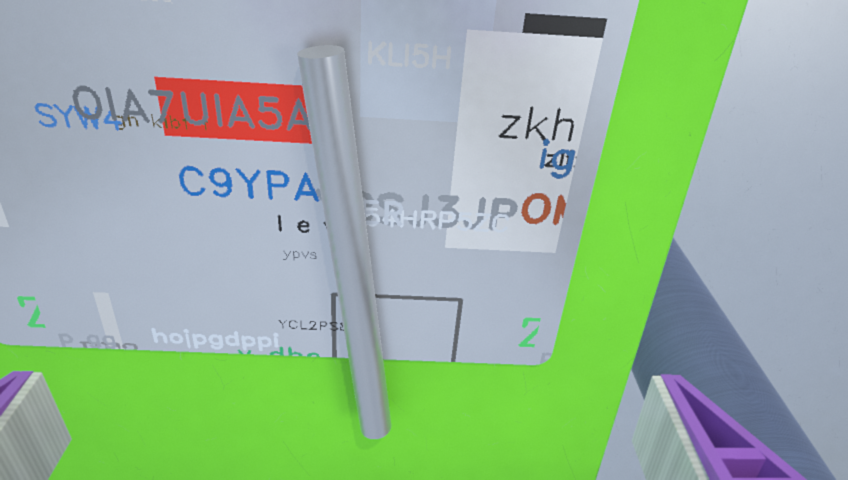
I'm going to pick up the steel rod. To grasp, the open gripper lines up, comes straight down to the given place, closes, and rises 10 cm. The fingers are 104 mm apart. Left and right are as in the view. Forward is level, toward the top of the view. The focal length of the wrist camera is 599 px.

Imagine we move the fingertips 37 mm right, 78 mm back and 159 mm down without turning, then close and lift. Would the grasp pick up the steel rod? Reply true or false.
false

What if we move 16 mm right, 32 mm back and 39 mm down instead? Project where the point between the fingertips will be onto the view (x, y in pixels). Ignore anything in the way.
[432, 373]

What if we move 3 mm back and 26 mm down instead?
[364, 322]

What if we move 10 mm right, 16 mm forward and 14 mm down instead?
[408, 289]
